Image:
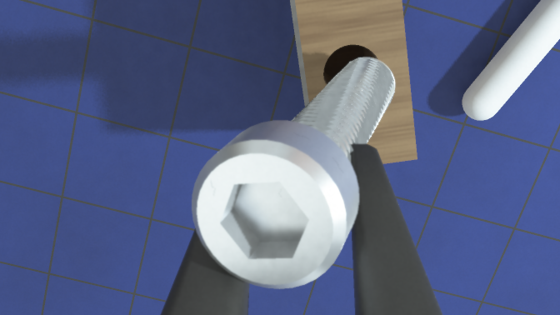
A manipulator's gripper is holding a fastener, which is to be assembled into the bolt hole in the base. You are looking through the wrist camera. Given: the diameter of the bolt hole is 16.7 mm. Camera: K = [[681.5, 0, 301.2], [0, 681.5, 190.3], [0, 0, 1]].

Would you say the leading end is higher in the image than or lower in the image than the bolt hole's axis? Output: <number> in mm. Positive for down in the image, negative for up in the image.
+1.8

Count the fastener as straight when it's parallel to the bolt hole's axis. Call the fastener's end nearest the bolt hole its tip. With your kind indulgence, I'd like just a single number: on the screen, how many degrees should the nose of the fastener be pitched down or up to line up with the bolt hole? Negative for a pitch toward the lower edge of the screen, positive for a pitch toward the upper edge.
-5°

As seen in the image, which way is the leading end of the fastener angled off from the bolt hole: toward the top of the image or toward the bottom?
top

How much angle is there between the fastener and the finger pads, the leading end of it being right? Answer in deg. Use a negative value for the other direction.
+15

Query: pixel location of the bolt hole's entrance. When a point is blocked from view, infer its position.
[352, 74]

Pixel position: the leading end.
[367, 84]

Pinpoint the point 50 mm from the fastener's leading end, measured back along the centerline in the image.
[327, 137]

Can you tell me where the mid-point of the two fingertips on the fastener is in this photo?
[301, 151]

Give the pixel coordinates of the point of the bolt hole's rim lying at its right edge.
[381, 74]

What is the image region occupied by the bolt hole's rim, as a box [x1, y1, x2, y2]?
[323, 44, 381, 103]

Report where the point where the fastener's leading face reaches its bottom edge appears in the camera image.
[367, 110]

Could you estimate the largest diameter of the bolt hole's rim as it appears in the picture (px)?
59 px

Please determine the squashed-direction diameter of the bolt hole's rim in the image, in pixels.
57 px

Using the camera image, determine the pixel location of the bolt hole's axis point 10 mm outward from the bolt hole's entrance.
[355, 78]

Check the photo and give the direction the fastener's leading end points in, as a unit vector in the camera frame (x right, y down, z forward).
[0.25, -0.36, 0.90]

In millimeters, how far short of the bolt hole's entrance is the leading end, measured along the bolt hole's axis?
Hard to tell from nearly end-on: probably 3 to 23 mm. A side view would help.

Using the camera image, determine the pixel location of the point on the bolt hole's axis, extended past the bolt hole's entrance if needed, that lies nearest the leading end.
[354, 78]

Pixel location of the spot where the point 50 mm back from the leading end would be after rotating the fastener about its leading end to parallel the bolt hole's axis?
[390, 116]

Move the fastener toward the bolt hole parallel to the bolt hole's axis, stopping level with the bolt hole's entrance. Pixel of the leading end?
[364, 80]
